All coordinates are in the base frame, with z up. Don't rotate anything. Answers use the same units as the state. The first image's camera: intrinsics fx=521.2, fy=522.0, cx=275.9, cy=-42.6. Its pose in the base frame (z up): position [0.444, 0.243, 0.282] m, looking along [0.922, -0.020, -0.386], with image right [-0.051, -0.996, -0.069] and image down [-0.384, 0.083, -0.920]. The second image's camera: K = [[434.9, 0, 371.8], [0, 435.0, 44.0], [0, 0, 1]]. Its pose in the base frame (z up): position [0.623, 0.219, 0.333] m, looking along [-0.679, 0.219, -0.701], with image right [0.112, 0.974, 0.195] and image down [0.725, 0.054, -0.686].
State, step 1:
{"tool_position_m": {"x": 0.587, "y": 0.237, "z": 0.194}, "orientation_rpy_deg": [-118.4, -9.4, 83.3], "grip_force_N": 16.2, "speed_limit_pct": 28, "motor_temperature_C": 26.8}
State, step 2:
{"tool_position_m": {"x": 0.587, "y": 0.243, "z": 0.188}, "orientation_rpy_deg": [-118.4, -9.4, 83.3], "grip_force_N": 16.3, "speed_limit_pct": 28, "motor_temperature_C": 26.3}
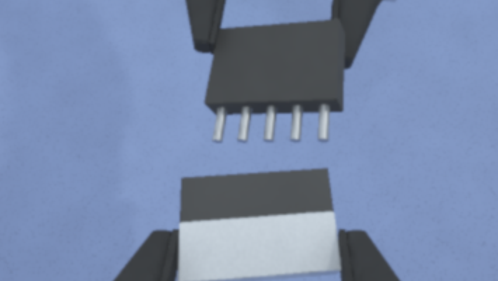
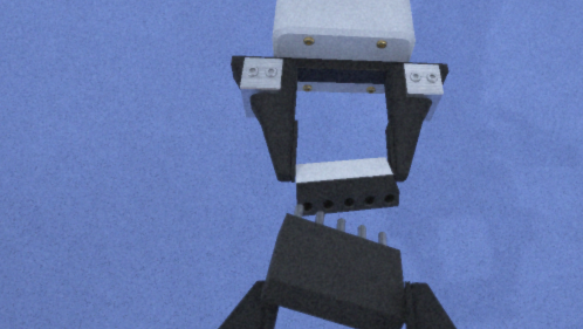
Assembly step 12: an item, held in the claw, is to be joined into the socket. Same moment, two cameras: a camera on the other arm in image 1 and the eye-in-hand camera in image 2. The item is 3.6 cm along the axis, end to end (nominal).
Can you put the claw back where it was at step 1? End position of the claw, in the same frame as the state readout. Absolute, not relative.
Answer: {"x": 0.587, "y": 0.237, "z": 0.194}
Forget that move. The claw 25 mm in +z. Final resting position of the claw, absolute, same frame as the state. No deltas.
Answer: {"x": 0.587, "y": 0.243, "z": 0.213}
